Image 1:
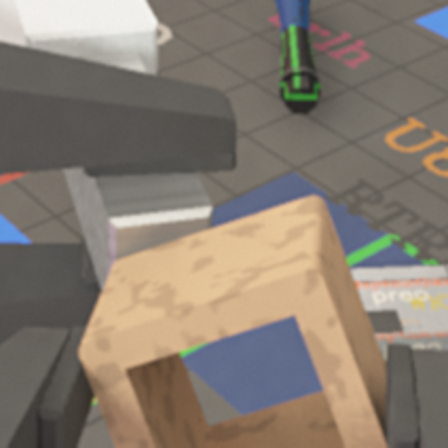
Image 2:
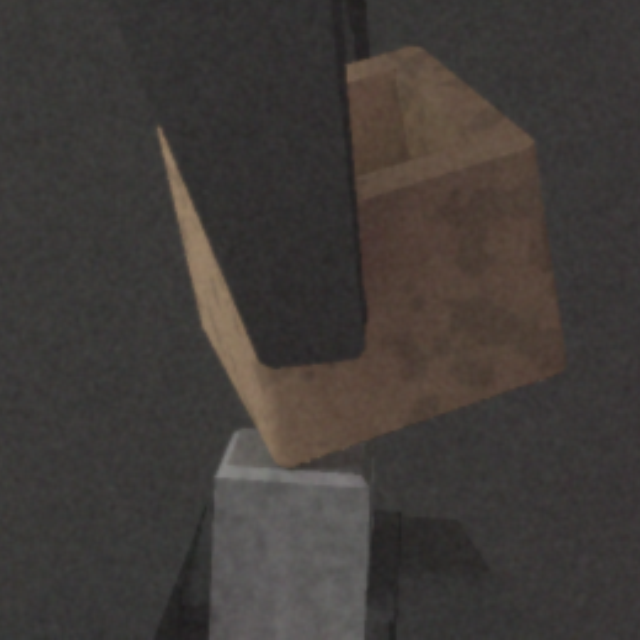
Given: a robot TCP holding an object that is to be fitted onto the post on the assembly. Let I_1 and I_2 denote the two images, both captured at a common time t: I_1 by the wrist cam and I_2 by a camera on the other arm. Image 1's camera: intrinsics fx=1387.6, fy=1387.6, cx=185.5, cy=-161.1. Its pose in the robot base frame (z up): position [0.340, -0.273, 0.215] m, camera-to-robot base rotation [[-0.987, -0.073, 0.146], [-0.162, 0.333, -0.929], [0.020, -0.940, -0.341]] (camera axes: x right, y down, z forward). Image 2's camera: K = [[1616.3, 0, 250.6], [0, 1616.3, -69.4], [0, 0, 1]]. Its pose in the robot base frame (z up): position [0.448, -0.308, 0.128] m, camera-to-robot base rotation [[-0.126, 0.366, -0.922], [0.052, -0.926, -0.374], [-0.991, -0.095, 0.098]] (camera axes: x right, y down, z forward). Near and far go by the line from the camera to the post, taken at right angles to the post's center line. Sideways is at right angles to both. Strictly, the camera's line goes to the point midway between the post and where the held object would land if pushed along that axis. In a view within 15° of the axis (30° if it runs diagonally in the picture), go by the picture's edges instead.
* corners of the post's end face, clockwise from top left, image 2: [241, 428], [366, 436], [360, 474], [226, 465]
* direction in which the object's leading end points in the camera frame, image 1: [0.11, -0.10, 0.99]
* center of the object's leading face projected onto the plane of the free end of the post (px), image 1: [237, 295]
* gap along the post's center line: 5.7 mm

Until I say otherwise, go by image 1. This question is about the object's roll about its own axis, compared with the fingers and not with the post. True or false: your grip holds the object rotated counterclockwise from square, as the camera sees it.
True
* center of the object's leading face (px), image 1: [254, 330]

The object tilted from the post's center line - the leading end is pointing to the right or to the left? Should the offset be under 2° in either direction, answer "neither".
right

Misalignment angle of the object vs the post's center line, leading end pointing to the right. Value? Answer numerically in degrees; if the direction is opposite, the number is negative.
15

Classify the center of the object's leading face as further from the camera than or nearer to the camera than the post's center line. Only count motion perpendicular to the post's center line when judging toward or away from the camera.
further

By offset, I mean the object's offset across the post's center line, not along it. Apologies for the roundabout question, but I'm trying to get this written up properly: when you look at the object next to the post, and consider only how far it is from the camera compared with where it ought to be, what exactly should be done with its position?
Move it closer to the camera
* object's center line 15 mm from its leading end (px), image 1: [243, 412]
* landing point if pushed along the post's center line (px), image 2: [371, 424]
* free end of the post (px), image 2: [298, 450]
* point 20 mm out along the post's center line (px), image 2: [309, 154]
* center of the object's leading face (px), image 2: [374, 345]
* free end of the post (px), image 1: [162, 262]

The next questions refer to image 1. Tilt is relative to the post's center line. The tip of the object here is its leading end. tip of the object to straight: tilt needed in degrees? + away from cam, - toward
-18°

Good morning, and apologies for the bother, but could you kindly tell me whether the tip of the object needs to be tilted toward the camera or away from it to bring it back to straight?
Toward
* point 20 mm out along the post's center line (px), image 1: [217, 401]

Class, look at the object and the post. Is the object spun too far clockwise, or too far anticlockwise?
anticlockwise

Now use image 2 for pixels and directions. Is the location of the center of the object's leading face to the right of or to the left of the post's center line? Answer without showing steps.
right
